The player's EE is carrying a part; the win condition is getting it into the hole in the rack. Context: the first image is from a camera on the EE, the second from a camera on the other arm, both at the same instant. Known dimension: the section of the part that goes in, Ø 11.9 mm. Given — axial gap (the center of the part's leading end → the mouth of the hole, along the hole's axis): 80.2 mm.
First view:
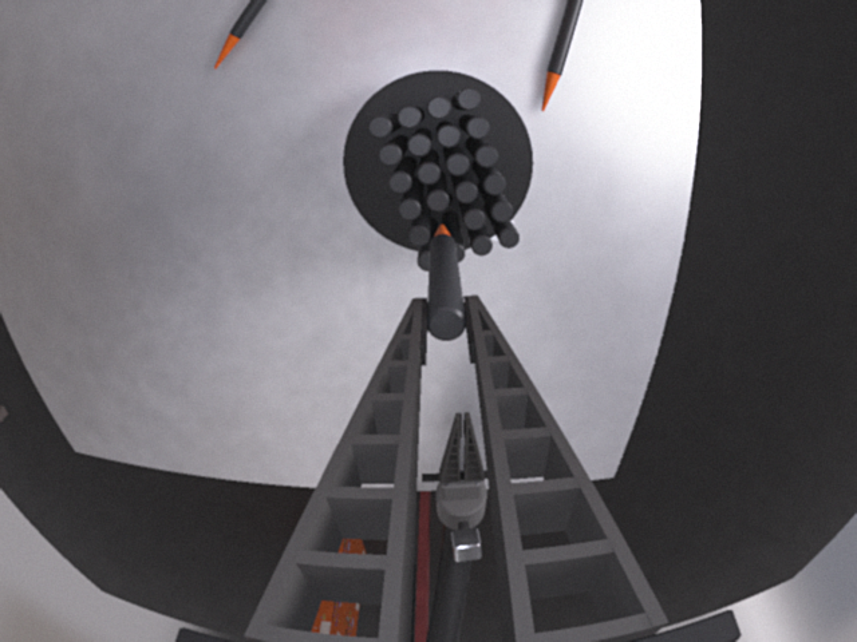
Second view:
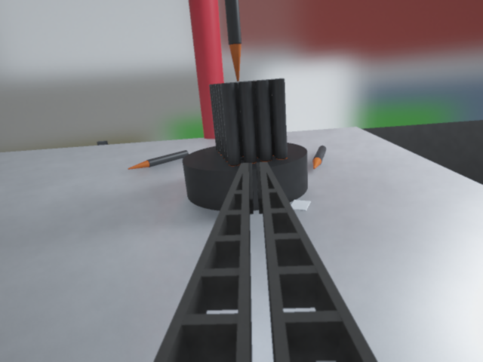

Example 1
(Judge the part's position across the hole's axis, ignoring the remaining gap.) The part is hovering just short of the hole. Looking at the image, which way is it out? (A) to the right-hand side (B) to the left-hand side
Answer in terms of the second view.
B
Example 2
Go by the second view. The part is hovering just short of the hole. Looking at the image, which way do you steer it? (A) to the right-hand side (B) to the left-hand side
A
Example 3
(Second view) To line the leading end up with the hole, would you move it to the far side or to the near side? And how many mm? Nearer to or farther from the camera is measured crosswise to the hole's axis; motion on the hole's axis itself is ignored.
1.5 mm to the near side
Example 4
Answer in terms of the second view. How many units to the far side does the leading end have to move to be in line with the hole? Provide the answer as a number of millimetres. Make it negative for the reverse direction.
-1.5
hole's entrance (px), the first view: (443, 198)
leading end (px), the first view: (441, 226)
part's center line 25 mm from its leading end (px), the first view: (442, 239)
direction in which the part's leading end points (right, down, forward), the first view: [0.02, -0.49, 0.87]
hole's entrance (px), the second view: (246, 158)
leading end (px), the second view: (238, 81)
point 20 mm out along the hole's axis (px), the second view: (245, 140)
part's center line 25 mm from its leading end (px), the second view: (235, 54)
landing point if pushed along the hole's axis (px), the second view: (244, 158)
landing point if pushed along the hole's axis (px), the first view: (440, 196)
